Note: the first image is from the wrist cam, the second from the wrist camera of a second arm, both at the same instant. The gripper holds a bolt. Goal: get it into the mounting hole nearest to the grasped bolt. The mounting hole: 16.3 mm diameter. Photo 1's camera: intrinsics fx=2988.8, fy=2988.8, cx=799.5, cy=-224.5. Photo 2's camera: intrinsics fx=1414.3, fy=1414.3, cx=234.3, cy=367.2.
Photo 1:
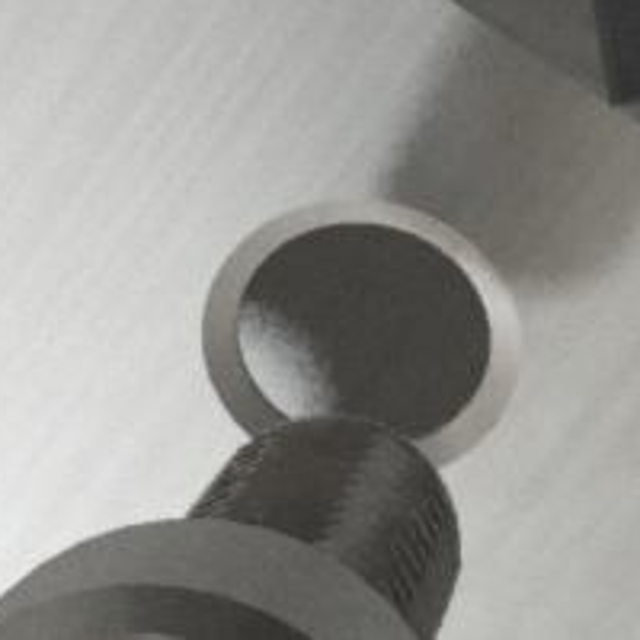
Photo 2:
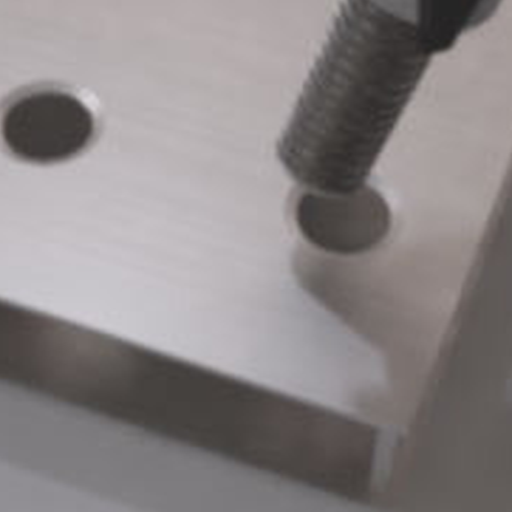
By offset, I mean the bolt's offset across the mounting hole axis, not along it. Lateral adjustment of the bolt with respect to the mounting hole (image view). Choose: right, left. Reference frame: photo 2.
Right
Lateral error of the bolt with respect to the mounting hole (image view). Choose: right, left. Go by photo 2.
Left
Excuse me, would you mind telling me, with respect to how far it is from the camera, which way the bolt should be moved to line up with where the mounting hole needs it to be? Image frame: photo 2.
Farther from the camera
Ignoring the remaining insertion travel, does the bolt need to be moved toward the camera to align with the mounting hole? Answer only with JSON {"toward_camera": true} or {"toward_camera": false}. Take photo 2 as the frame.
{"toward_camera": false}
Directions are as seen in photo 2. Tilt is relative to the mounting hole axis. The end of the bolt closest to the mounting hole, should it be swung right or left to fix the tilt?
It should be swung right.
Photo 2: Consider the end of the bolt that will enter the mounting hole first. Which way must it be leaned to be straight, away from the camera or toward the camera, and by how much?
Away from the camera, 6°
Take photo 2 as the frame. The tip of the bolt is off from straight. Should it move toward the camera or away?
away
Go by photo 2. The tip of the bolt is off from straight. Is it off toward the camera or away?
toward
